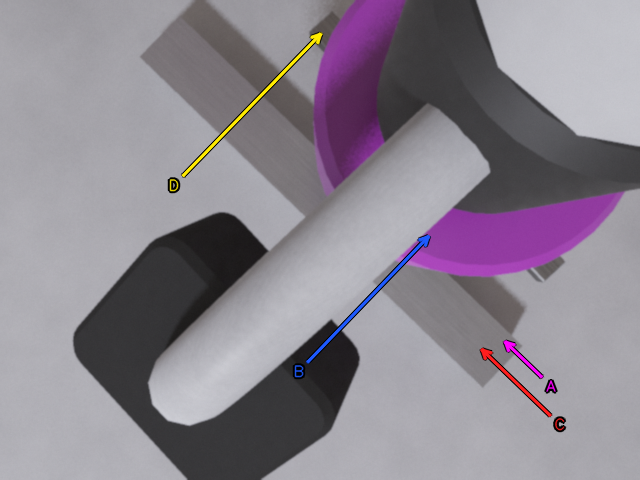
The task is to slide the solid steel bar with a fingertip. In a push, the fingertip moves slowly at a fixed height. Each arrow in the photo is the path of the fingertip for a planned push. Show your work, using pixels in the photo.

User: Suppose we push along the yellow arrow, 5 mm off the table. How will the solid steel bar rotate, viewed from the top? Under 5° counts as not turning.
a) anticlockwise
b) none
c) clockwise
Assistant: Center of mass: (329, 202)
Path: (183, 175) to (320, 34)
Looking along the push, its line passes 52 mm left of the center of mass.
Pushing on the left turns it clockwise.
Answer: c
